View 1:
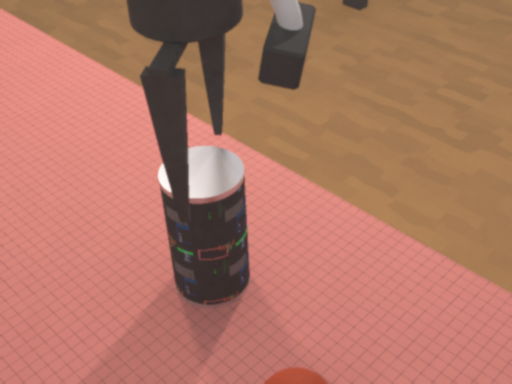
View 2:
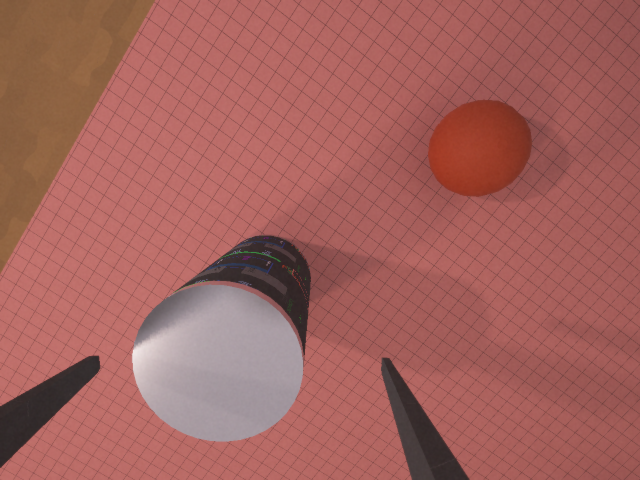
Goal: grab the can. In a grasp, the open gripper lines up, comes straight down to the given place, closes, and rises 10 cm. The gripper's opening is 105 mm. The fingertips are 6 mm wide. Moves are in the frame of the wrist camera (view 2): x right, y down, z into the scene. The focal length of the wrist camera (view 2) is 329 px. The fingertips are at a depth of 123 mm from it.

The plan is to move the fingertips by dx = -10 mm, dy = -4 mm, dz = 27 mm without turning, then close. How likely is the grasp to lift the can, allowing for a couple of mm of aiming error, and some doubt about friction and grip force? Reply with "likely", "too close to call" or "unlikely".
likely

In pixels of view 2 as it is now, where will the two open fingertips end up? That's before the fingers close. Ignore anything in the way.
[116, 331] and [347, 333]

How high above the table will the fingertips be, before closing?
99 mm

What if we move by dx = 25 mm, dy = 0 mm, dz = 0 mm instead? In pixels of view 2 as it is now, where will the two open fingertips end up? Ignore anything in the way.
[166, 361] and [448, 363]

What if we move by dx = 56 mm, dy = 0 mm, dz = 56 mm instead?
[272, 323] and [465, 324]

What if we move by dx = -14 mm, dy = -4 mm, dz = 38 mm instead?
[124, 323] and [338, 325]

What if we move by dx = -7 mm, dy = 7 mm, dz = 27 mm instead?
[124, 356] and [355, 357]

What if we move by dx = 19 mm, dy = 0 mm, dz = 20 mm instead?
[174, 344] and [416, 346]

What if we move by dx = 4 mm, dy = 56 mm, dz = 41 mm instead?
[162, 443] and [373, 444]

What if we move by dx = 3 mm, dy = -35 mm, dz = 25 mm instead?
[144, 264] and [378, 266]

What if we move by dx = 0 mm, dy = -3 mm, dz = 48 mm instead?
[161, 321] and [364, 322]
